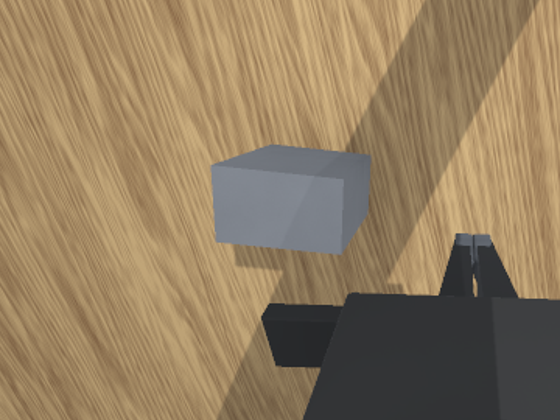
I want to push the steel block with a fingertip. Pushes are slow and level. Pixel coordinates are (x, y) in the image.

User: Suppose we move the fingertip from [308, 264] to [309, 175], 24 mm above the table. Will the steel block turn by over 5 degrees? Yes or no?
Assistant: No
